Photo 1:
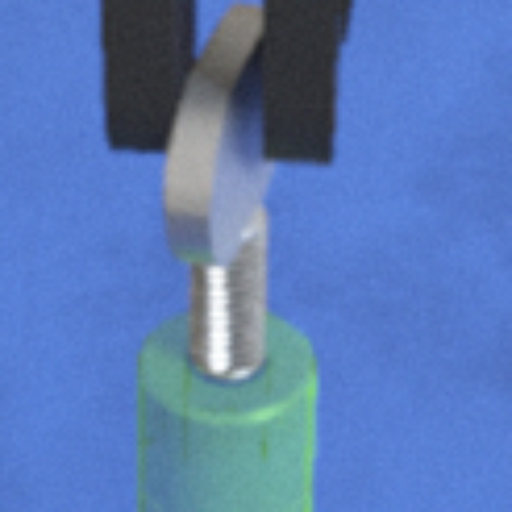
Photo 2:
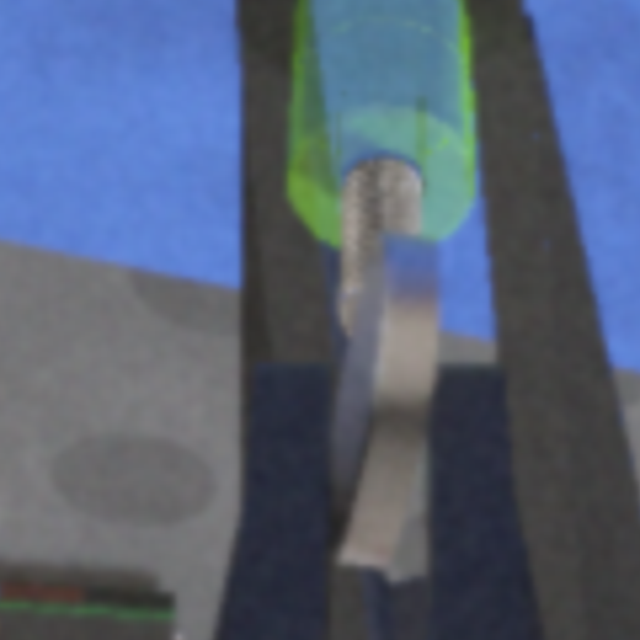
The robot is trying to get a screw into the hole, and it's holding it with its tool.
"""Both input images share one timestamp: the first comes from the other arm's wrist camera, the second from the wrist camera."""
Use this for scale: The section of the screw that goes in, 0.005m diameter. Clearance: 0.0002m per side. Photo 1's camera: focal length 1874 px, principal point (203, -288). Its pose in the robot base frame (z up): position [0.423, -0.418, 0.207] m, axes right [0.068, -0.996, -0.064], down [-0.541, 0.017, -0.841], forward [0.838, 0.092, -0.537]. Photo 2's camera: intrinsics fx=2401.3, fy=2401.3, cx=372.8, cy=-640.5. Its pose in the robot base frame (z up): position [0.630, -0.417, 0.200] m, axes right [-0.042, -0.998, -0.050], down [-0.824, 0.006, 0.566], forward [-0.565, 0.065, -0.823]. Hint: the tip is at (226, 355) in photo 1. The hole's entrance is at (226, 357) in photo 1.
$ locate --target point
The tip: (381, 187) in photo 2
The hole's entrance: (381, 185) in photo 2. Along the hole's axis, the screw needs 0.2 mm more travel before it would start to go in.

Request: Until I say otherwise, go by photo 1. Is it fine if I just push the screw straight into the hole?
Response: Yes. It's lined up and straight, so push it straight in.
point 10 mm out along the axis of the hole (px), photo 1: (228, 227)
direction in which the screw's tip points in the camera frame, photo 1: [-0.01, 0.94, 0.34]
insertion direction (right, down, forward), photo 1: [-0.01, 0.94, 0.34]
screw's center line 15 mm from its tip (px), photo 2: (381, 369)
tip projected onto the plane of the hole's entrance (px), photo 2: (381, 185)
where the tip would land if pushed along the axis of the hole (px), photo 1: (226, 357)
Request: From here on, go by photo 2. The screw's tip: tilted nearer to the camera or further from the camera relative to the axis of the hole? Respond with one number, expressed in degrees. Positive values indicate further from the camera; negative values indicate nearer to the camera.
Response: 0.0
